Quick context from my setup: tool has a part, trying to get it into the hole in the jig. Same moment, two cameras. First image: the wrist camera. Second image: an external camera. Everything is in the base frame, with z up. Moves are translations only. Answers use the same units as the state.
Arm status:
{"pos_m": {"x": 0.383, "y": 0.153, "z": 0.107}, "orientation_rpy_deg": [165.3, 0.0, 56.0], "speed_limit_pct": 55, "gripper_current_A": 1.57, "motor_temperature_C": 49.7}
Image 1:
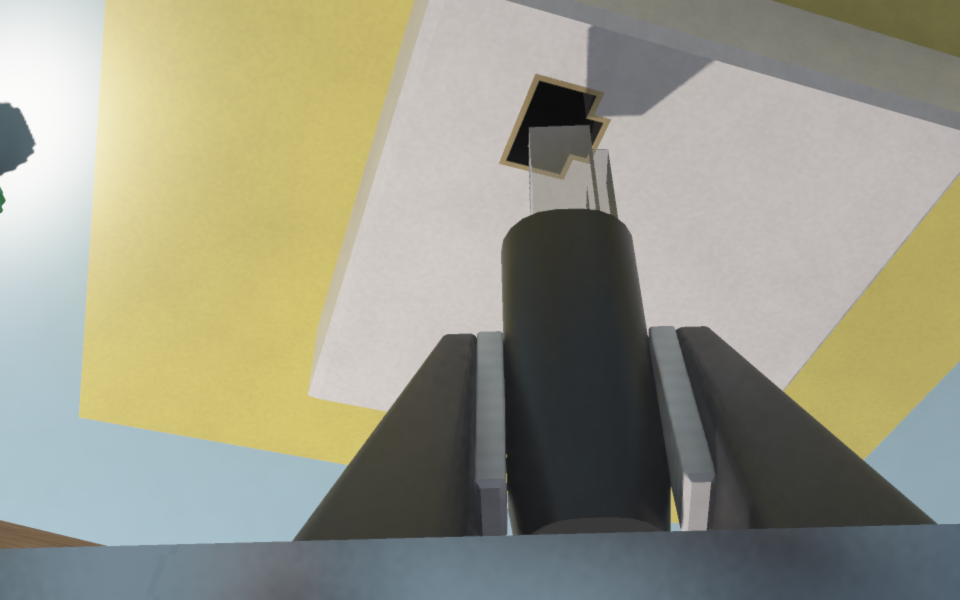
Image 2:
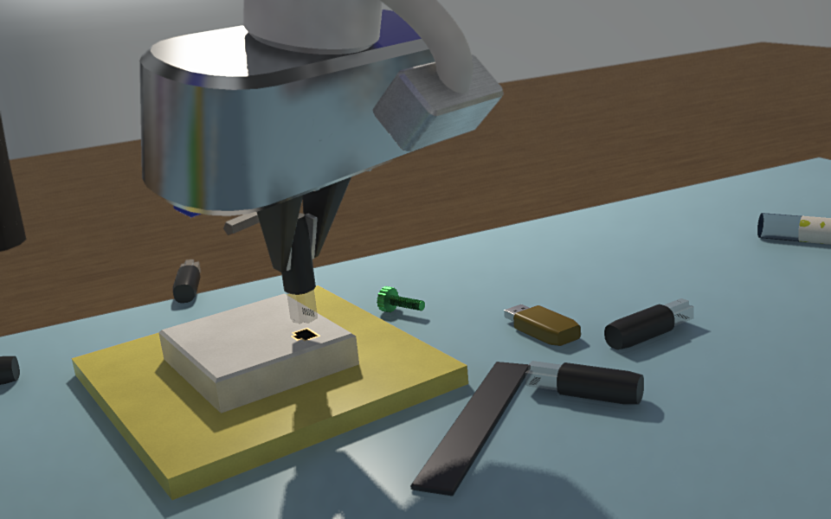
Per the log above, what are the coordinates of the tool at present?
{"x": 0.383, "y": 0.153, "z": 0.107}

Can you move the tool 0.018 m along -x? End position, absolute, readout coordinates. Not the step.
{"x": 0.365, "y": 0.153, "z": 0.107}

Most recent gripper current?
1.57 A

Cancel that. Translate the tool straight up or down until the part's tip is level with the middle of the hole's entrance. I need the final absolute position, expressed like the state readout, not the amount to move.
{"x": 0.383, "y": 0.153, "z": 0.099}
